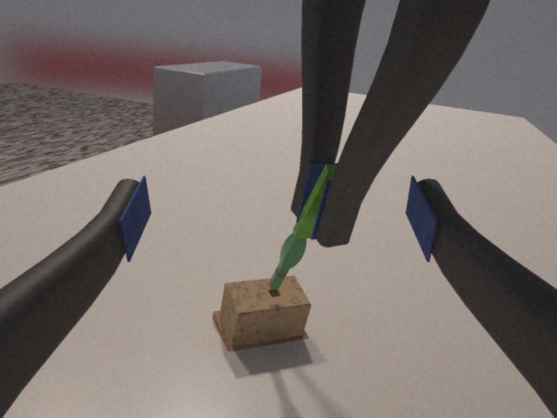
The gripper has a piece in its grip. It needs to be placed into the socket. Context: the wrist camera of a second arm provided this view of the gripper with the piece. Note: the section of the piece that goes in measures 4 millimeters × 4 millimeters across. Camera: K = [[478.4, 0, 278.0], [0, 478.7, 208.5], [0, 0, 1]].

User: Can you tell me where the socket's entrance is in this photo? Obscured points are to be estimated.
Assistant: [274, 292]

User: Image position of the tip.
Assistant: [274, 285]

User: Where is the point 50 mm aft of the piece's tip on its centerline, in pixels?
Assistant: [314, 210]

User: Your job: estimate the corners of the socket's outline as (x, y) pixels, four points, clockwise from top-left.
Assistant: [267, 289], [277, 288], [281, 295], [271, 297]

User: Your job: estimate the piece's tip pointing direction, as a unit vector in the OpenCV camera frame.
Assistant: [-0.29, 0.64, 0.71]

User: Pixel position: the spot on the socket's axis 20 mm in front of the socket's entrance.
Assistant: [283, 256]

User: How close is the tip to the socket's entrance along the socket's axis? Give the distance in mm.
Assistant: 5.8 mm

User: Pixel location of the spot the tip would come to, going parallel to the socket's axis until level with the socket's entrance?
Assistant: [271, 295]

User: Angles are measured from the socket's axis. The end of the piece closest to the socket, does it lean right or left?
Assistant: It leans left.

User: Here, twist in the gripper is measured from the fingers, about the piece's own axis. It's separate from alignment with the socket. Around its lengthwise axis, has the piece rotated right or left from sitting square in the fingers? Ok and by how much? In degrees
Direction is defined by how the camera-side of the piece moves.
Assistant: Can't tell exactly from this view: somewhere between 40° left and 2° left. I'd look again from closer, or from another side.

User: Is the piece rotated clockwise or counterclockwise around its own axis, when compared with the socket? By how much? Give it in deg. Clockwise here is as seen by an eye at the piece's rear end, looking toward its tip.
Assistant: Hard to tell from this view: somewhere between 25° clockwise and 13° counterclockwise. I'd look again from closer, or from another side.

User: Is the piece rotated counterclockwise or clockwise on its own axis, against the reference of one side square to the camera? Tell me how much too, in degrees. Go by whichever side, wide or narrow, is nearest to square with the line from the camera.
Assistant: Can't tell exactly from this view: probably between 5° counterclockwise and 43° counterclockwise. I'd look again from closer, or from another side.

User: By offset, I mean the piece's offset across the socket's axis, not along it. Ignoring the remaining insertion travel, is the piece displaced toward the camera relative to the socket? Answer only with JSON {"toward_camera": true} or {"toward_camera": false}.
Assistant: {"toward_camera": true}

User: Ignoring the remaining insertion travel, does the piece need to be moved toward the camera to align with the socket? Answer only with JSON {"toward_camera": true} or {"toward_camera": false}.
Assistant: {"toward_camera": false}

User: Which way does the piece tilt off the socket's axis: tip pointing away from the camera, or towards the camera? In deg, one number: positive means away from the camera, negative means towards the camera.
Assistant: 15
